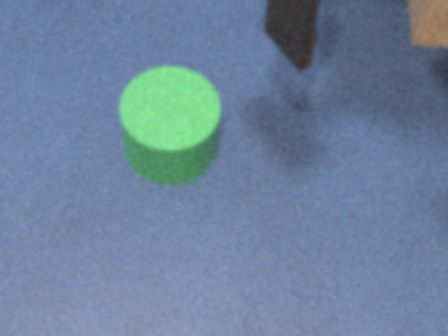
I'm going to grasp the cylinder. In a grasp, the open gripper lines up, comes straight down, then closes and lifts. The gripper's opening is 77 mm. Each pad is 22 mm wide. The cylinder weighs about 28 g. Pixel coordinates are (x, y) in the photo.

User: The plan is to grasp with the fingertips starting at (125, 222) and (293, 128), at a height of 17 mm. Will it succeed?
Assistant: No.
